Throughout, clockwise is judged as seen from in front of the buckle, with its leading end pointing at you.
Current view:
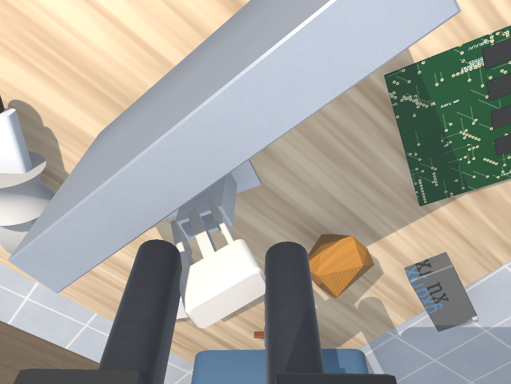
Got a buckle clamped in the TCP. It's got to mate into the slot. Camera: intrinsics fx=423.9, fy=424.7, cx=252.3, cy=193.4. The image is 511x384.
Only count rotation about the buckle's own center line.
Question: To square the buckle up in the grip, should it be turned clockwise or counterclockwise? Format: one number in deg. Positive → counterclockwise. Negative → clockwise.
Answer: 25
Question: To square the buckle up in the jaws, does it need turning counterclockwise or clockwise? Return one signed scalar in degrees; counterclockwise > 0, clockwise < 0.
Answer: 25
